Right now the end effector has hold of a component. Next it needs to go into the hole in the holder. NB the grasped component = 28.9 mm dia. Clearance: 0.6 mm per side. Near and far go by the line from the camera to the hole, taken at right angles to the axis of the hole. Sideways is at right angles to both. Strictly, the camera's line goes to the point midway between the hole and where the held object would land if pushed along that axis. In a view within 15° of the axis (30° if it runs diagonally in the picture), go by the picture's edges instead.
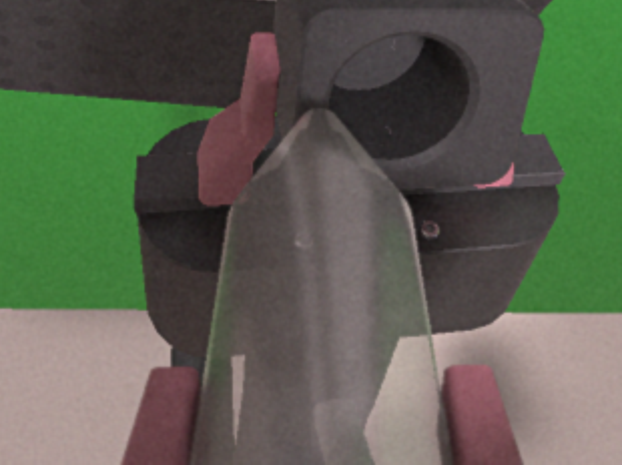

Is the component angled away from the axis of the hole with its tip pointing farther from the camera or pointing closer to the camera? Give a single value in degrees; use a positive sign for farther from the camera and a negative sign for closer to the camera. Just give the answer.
0
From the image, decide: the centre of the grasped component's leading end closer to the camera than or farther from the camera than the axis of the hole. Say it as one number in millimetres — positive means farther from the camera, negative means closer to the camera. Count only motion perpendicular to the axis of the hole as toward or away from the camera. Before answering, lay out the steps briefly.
Tip at (319, 123), hole at (402, 104)
Gap along the axis ≈ 5.6 mm
Pushed straight in, it lands at (314, 107)
Its miss has a component of 31.7 px closer to the camera
Scale that way ≈ 4.1 px/mm
Offset = 31.7 / 4.1 = 7.7 mm
=> -7.7
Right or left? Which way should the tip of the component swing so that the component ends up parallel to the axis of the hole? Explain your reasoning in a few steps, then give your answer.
Tip at (319, 123)
50 mm back along its center line: (321, 384)
If it were straight, that would be at (392, 359)
The difference has a component of 76.2 px left
At about 8.16 px/mm, that's 76.2 / 8.16 = 9.3 mm
Its tail end leans asin(9.3 / 50) = 11° that way, so its tip points right
=> left
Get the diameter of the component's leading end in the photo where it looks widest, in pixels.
38
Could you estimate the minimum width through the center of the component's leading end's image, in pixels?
30
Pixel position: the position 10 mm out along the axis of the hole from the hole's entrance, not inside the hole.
(417, 133)
